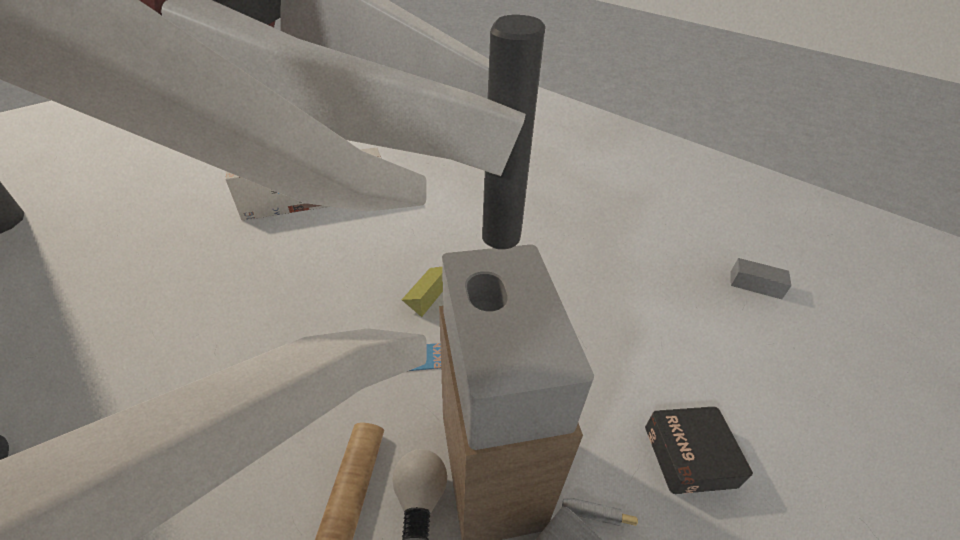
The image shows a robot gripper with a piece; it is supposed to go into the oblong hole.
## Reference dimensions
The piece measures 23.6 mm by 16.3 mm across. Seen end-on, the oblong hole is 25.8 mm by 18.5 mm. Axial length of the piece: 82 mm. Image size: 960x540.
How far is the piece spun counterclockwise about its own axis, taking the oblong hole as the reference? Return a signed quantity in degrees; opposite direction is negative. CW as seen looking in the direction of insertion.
-21
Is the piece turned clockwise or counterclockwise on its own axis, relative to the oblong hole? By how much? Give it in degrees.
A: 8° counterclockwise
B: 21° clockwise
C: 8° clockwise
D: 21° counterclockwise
B
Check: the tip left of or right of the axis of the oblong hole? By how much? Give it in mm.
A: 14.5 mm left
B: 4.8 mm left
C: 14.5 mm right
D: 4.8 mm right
D
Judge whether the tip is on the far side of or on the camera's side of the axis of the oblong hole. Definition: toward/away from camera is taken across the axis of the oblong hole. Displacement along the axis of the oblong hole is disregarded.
camera's side
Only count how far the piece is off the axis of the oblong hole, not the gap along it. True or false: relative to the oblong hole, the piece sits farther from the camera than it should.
False
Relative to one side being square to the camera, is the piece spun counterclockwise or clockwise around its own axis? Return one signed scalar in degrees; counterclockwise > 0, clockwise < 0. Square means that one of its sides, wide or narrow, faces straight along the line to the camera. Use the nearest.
-5
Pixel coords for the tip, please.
[502, 233]
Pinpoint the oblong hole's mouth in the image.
[487, 290]
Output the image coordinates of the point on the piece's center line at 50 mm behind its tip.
[510, 122]
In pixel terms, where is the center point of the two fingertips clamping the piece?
[517, 125]
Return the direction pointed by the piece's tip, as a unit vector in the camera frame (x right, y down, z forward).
[-0.03, 0.73, 0.68]
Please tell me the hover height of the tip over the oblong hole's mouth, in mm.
37.3 mm
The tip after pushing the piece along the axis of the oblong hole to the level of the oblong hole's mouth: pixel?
[496, 294]
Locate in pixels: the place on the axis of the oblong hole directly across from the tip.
[491, 229]
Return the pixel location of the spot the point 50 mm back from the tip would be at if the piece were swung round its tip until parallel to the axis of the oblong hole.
[511, 122]
